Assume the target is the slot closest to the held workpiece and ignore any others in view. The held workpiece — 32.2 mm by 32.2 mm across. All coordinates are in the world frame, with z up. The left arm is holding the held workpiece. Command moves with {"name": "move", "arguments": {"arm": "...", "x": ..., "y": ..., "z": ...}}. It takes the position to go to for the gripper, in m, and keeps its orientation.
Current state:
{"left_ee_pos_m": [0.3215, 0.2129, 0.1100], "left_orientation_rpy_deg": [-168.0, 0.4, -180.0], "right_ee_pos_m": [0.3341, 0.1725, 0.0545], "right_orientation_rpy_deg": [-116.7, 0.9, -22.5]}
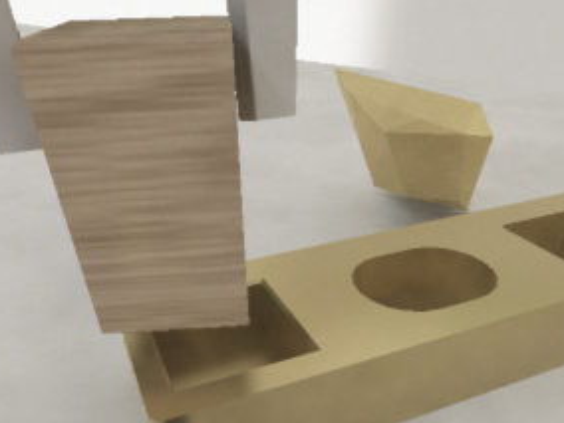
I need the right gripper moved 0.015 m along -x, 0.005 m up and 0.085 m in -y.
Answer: {"name": "move", "arguments": {"arm": "right", "x": 0.3191, "y": 0.0875, "z": 0.0595}}
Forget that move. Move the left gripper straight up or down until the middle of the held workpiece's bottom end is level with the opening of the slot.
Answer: {"name": "move", "arguments": {"arm": "left", "x": 0.3215, "y": 0.2129, "z": 0.1008}}
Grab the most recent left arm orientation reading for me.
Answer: [-168.0, 0.4, -180.0]
